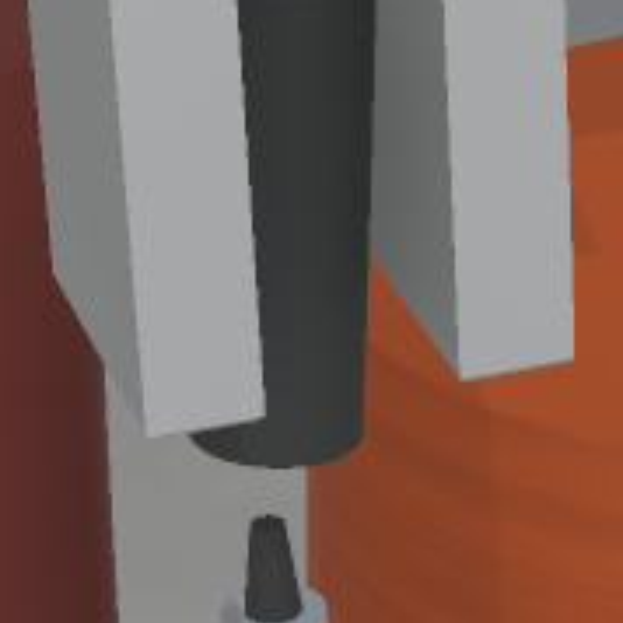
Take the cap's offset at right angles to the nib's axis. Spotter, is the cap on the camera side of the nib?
Yes
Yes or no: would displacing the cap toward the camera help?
No
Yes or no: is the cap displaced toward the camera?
Yes
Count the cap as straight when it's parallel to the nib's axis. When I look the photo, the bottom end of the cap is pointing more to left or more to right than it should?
left
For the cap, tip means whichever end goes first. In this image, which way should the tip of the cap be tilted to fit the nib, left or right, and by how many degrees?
Right, 4.7 degrees
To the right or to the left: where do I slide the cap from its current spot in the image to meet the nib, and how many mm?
To the left, 0.8 mm
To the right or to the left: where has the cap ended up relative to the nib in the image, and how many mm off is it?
To the right, 0.8 mm
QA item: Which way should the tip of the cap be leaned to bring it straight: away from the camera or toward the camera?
The tip should be leaned 5.8° away from the camera.
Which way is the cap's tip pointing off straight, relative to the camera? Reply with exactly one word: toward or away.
toward
